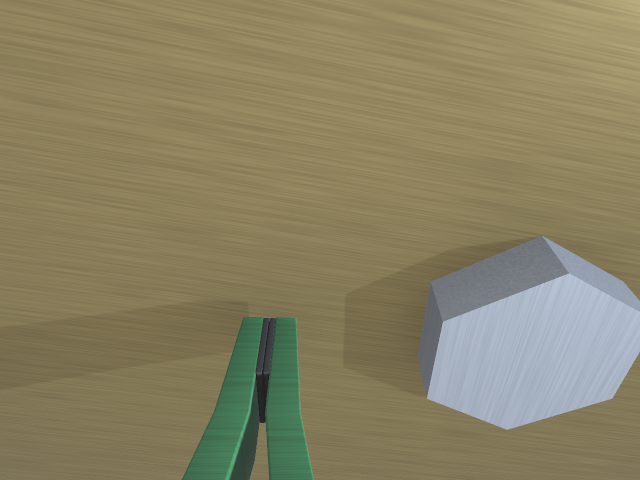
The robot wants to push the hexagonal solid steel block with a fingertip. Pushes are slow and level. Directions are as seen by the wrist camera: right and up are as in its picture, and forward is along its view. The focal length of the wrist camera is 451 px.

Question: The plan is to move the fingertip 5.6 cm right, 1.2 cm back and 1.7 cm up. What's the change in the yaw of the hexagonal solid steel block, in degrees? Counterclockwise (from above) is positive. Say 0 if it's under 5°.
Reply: -33
